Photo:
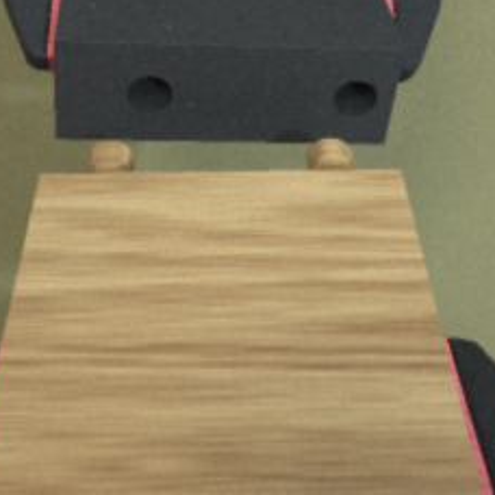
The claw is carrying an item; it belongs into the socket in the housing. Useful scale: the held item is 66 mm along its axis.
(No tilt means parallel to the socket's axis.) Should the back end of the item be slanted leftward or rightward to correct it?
It should be slanted rightward.
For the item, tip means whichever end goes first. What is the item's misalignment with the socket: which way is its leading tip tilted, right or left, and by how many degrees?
Right, 3 degrees
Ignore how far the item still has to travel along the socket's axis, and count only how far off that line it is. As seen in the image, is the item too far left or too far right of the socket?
Too far left
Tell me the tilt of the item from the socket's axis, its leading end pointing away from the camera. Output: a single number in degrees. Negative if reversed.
0
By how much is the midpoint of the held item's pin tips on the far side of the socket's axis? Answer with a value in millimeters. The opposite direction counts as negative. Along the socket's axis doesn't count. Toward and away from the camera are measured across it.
3.6
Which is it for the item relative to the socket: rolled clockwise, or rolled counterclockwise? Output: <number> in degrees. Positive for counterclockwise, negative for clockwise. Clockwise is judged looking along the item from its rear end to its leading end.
5
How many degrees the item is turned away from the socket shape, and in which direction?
5° counterclockwise
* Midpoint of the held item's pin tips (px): x=220, y=154
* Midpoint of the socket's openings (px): x=253, y=96
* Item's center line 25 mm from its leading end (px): x=221, y=261
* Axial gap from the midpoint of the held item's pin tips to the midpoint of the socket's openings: 11.0 mm
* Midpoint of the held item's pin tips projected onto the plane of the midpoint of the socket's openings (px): x=216, y=114
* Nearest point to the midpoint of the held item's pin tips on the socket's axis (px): x=259, y=135
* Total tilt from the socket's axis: 3°
